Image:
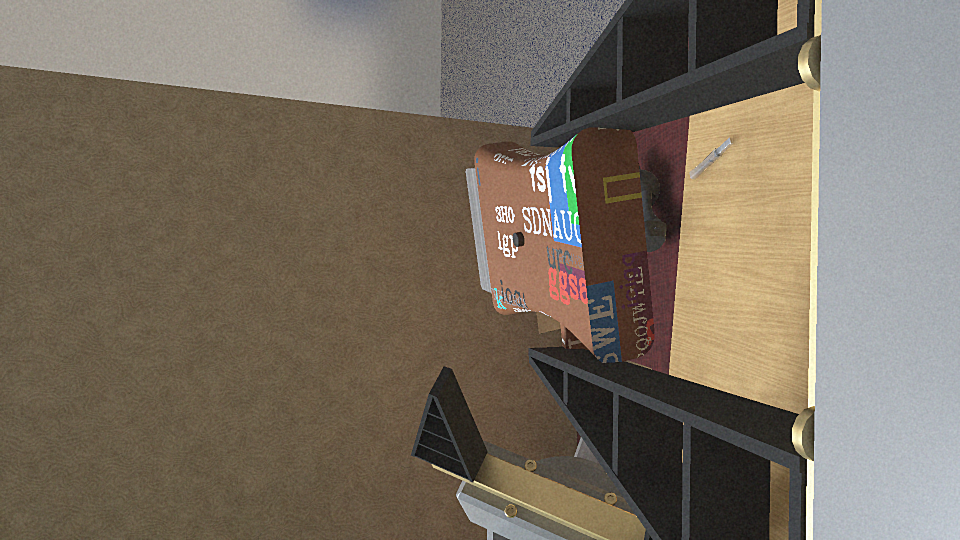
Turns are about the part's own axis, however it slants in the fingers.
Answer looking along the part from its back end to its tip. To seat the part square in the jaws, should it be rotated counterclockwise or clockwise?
clockwise
